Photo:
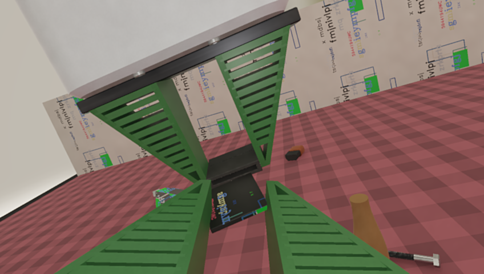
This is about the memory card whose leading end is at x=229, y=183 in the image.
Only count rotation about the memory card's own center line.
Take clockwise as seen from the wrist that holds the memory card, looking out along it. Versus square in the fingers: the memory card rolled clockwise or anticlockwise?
anticlockwise
